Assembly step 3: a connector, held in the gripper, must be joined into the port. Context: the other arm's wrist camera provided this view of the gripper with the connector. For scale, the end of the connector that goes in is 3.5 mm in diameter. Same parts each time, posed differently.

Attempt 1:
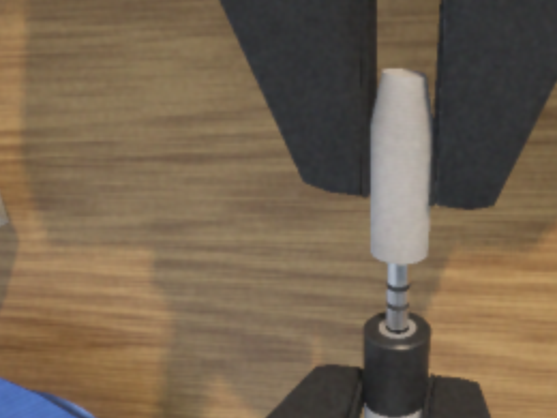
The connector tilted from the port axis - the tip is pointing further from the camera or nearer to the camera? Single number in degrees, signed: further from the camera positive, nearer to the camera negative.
0
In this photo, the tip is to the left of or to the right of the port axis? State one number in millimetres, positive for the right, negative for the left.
0.0
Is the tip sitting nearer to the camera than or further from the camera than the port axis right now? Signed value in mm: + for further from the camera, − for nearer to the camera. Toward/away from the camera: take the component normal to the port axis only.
-0.1

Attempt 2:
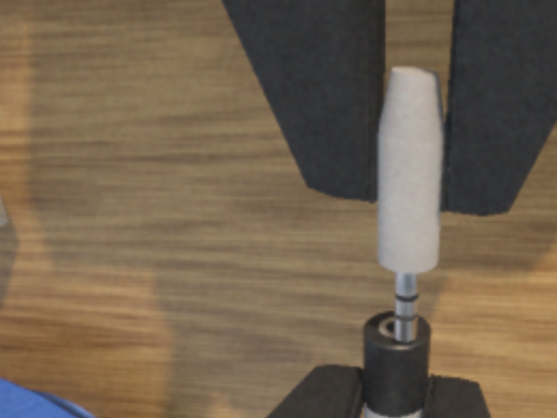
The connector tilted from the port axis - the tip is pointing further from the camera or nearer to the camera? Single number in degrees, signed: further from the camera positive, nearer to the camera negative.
0
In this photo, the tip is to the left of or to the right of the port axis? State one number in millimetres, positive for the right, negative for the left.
1.3
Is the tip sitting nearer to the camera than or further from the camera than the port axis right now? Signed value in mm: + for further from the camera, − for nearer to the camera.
-4.5

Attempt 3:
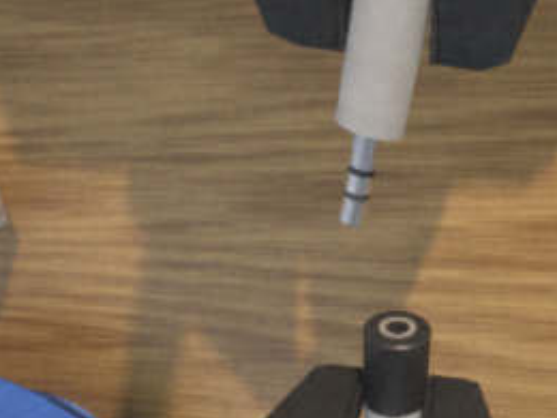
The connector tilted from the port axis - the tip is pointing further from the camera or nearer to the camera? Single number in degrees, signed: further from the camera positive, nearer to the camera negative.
3
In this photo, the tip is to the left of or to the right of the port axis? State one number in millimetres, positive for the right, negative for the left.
-6.9
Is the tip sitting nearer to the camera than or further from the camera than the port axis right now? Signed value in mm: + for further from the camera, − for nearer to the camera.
-2.2

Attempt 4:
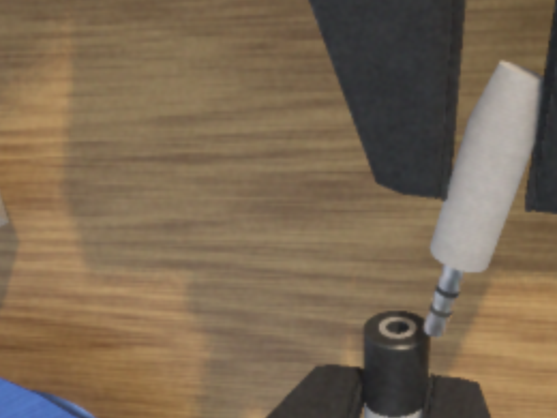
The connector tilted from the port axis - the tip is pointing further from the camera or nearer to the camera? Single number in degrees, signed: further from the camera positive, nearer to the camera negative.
2
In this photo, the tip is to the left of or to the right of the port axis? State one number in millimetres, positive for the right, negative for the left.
5.7
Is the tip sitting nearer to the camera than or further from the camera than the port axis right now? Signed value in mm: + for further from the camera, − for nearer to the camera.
-6.7

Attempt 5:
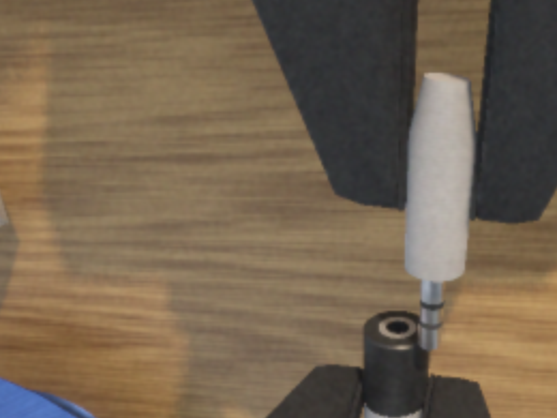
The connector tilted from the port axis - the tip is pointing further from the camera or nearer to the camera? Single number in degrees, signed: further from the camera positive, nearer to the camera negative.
0
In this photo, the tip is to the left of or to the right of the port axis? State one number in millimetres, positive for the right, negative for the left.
5.2
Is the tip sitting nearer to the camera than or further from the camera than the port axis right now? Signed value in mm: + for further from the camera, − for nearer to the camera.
-6.4

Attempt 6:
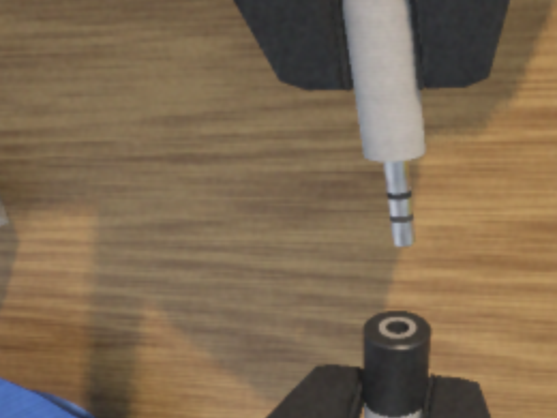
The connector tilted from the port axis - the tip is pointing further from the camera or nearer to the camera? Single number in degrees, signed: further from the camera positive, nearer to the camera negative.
-2
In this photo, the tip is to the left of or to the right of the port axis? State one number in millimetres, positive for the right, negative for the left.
0.8
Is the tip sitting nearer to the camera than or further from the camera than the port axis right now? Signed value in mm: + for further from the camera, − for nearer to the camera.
0.9

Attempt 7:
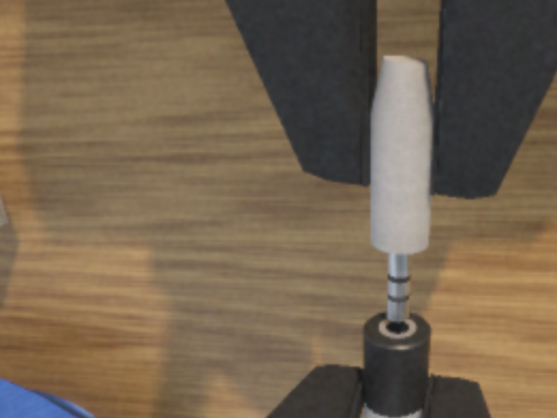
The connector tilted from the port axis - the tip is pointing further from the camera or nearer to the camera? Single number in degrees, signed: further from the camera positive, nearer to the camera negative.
0
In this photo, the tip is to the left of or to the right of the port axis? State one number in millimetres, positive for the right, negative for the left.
0.0
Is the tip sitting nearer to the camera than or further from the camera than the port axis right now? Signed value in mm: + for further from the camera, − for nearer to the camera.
0.0

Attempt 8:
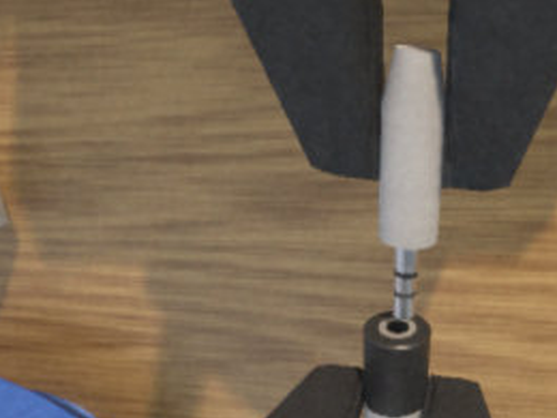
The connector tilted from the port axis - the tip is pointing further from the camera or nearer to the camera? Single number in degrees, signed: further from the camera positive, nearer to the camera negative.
0
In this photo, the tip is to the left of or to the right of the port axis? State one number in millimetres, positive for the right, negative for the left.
1.0
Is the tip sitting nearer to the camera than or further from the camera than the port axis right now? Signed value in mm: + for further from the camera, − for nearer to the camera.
-1.4
